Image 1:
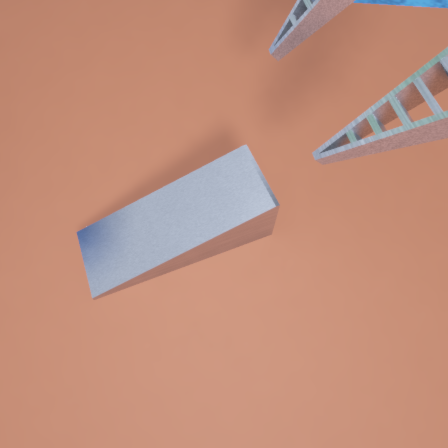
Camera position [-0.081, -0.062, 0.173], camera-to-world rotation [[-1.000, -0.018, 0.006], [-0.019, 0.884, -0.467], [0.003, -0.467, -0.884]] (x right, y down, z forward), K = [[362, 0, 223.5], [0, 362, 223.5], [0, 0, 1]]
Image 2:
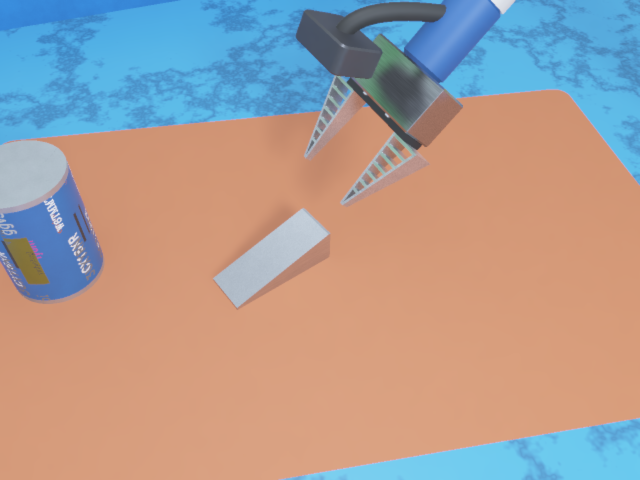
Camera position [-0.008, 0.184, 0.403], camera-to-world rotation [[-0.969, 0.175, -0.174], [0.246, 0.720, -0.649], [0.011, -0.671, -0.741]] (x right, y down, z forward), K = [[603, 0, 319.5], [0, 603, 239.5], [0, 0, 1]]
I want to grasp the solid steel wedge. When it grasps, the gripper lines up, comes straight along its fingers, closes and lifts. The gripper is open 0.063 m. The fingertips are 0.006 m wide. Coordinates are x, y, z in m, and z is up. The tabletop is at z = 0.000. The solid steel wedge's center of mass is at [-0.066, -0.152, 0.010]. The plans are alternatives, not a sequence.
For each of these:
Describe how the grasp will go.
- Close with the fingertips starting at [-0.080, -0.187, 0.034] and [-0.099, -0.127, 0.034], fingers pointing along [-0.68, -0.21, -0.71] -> The fingers miss it, and close on air.
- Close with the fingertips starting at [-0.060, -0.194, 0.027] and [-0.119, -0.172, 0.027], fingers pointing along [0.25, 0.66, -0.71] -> It slips out as the fingers close.
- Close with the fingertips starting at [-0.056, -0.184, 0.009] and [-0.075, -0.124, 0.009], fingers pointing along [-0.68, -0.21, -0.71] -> It's held firmly, and lifts cleanly.
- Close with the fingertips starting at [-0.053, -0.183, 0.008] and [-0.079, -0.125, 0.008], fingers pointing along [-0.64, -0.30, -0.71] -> It's held firmly, and lifts cleanly.
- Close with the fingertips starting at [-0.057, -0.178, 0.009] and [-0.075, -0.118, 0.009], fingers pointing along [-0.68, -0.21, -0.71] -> It's held firmly, and lifts cleanly.
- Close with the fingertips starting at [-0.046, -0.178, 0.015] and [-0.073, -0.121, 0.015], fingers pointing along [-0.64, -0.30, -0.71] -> It's held firmly, and lifts cleanly.
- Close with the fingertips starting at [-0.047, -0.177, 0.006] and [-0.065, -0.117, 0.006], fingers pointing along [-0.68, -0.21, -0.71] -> It's held firmly, and lifts cleanly.
